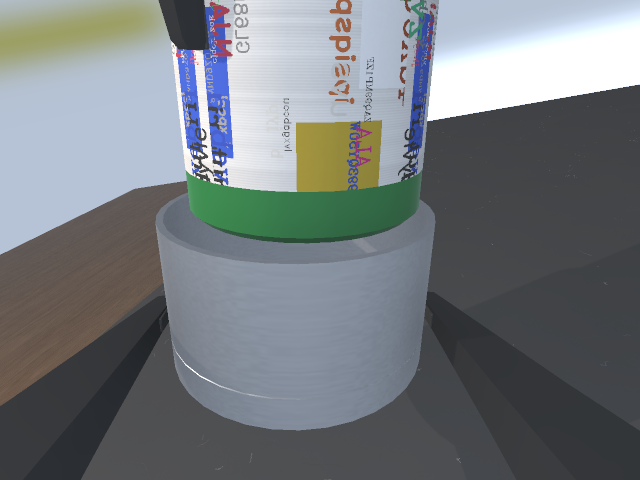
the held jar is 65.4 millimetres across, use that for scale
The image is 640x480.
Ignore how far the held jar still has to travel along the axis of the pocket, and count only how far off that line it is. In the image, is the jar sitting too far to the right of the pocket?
Yes
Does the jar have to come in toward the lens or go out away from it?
in
